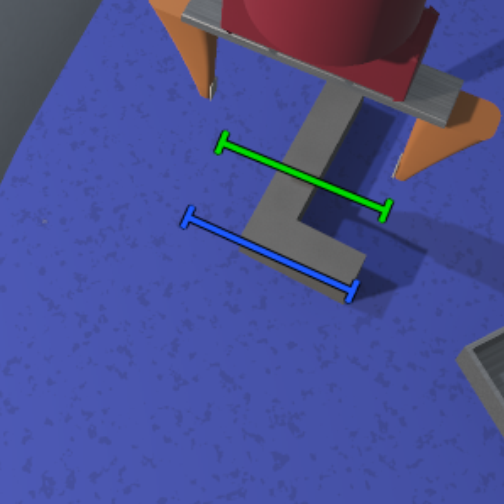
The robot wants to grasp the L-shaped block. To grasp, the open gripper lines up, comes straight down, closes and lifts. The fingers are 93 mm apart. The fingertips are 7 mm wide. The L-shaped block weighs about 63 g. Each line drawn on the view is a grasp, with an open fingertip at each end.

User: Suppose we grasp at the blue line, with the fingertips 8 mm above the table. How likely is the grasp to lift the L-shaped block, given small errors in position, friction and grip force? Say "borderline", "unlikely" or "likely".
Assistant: unlikely
